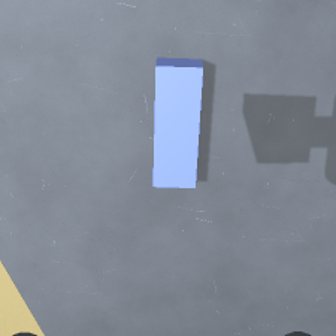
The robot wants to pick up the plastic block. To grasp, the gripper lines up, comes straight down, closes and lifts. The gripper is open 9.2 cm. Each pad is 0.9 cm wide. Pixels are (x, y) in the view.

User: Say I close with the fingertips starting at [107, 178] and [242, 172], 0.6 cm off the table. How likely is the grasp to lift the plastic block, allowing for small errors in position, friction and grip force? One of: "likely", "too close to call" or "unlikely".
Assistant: likely
